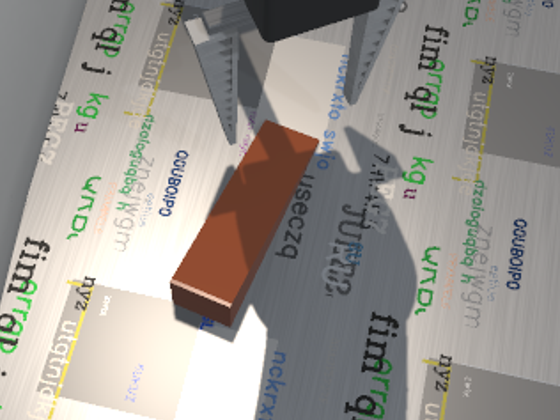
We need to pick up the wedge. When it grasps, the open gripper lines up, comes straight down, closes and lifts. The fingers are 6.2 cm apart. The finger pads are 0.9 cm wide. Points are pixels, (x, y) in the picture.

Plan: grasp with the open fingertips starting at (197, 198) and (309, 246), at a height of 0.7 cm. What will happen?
It's held firmly, and lifts cleanly.
